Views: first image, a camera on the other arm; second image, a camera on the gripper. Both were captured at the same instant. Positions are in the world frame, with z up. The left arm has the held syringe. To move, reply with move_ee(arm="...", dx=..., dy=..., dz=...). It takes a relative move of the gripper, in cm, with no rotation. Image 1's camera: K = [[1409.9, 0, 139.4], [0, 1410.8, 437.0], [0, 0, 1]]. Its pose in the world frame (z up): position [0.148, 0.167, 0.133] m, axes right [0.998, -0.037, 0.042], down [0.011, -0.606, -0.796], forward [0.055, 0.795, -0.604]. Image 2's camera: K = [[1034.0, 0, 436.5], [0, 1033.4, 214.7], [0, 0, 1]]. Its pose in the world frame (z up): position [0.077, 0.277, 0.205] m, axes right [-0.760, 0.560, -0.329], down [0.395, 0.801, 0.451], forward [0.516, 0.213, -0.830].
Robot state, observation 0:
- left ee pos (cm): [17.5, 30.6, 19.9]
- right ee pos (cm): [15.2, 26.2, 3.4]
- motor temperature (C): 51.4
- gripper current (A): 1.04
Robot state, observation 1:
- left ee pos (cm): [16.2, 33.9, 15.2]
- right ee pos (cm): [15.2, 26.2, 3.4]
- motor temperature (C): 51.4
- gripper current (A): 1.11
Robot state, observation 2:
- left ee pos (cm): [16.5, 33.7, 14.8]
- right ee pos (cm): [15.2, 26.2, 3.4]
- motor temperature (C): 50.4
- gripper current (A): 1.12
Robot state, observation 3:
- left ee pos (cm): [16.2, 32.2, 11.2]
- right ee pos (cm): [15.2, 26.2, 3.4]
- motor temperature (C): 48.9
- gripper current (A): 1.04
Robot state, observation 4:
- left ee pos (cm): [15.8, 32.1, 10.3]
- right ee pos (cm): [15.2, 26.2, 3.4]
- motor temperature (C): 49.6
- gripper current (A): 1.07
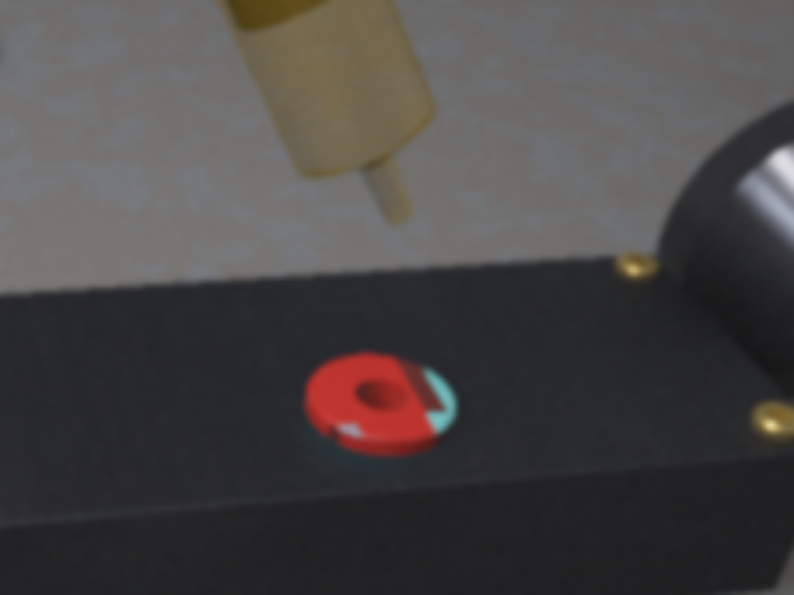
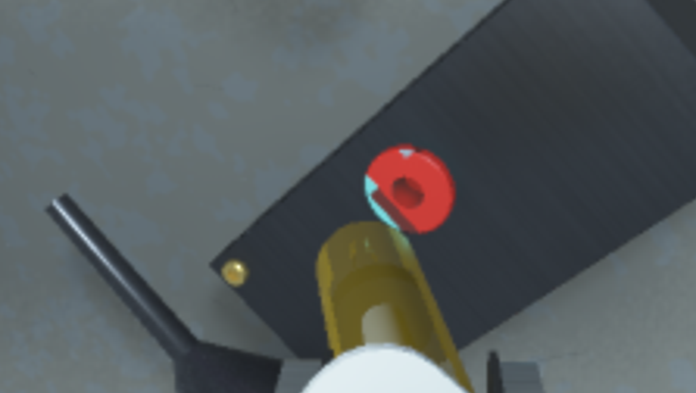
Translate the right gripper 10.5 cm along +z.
move_ee(arm="right", dx=0.0, dy=0.0, dz=10.5)

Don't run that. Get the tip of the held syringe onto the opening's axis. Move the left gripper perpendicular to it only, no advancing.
move_ee(arm="left", dx=0.2, dy=0.1, dz=0.0)
